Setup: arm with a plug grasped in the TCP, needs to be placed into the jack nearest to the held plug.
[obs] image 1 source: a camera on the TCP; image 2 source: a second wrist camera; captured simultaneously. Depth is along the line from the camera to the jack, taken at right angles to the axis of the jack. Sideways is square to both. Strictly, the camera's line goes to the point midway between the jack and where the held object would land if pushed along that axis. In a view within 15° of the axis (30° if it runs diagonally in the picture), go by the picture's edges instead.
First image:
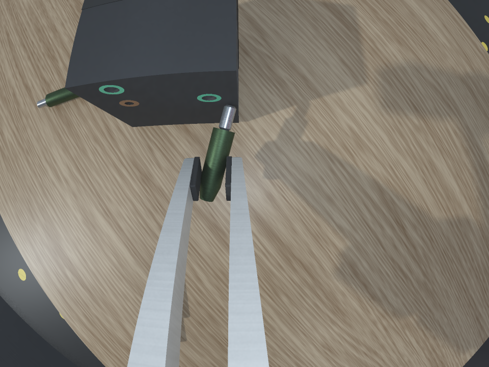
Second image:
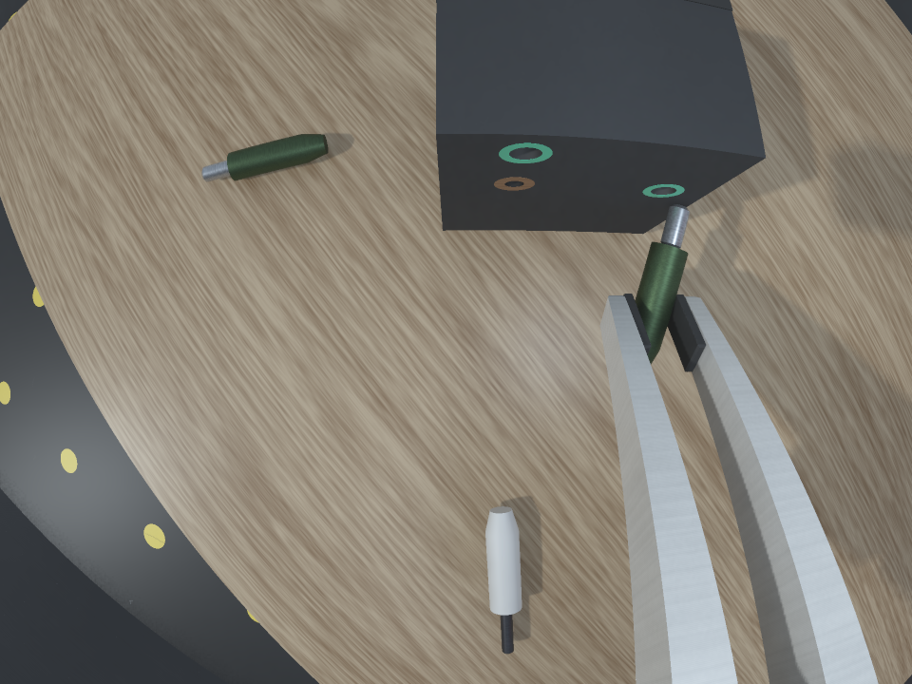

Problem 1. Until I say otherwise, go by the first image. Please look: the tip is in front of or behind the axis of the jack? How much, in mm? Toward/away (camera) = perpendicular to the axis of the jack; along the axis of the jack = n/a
8 mm behind
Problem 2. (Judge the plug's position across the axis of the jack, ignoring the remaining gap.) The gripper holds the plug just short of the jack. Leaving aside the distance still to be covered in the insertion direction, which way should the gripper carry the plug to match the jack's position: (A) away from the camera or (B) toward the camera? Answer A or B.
B
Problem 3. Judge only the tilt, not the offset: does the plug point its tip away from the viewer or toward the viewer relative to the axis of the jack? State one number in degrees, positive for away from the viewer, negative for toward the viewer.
-13
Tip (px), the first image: (230, 105)
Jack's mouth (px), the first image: (209, 98)
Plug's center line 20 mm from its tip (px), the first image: (219, 149)
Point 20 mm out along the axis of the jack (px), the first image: (208, 146)
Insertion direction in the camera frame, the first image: [-0.01, -1.00, 0.02]
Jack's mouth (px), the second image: (663, 190)
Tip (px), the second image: (680, 206)
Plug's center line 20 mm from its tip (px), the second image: (660, 282)
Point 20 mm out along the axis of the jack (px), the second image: (670, 276)
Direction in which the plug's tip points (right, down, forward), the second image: [0.26, -0.95, -0.18]
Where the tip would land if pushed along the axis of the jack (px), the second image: (680, 203)
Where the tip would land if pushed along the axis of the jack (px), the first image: (230, 104)
